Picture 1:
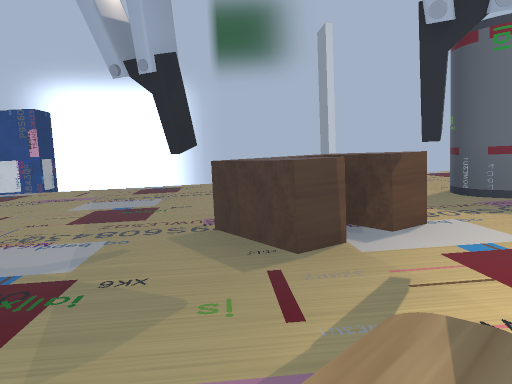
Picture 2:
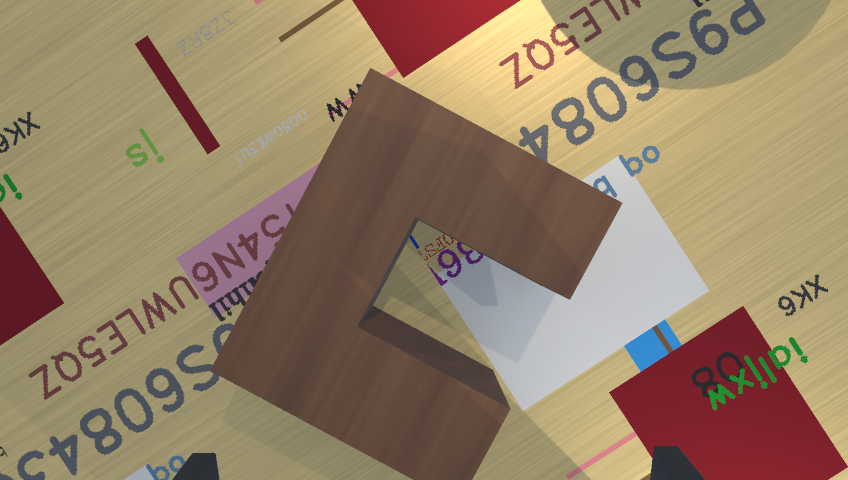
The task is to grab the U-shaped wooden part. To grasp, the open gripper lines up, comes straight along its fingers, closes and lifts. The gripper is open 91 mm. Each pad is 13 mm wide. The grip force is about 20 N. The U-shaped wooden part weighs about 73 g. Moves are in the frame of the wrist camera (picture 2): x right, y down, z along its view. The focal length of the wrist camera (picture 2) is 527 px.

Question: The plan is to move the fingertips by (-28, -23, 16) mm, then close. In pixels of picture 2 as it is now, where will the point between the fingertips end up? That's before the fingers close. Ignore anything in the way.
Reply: (316, 351)

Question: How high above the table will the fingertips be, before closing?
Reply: 22 mm

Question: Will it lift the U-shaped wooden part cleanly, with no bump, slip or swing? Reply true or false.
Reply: true

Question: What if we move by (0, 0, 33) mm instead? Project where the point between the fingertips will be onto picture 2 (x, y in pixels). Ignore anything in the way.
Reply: (431, 421)

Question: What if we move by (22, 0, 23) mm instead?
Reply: (519, 435)

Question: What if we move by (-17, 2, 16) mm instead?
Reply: (364, 453)

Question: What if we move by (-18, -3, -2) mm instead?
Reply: (347, 462)

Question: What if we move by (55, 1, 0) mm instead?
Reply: (695, 477)
